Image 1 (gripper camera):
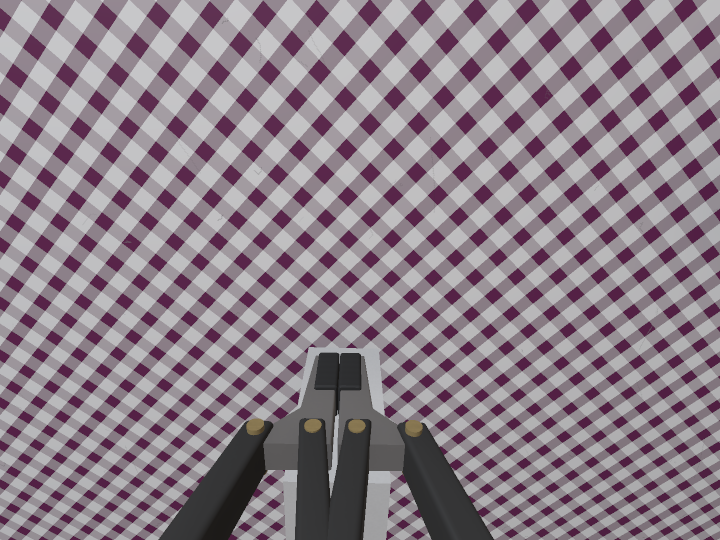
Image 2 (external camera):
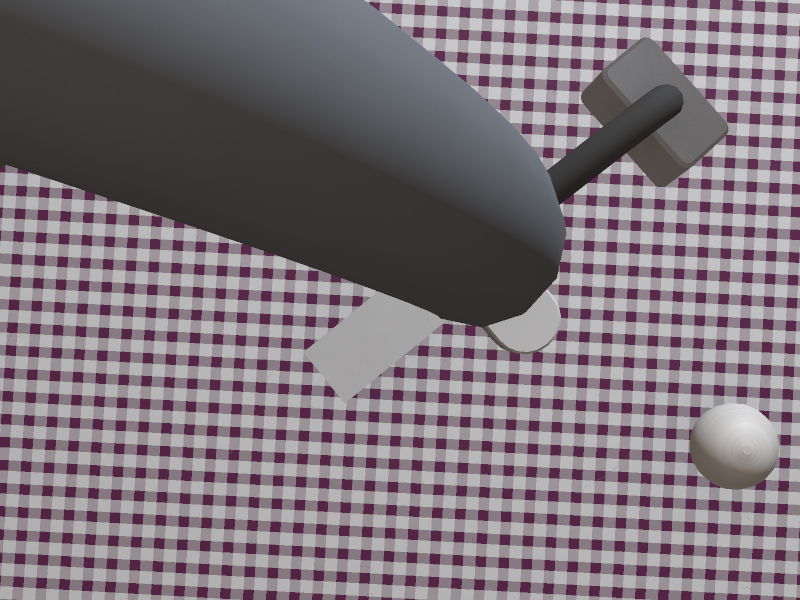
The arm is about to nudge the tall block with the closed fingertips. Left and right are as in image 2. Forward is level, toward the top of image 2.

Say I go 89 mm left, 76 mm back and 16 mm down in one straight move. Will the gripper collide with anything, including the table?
Yes
